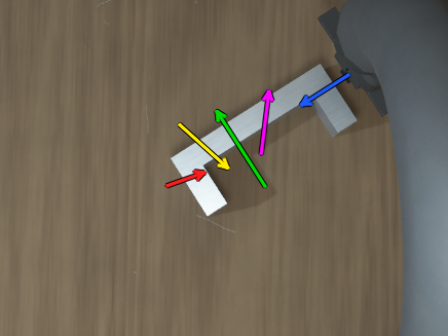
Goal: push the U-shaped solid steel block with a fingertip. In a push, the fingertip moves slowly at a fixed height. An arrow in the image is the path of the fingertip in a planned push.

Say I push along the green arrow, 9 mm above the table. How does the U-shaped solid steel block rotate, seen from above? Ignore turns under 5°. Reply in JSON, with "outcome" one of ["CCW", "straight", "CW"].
{"outcome": "CW"}
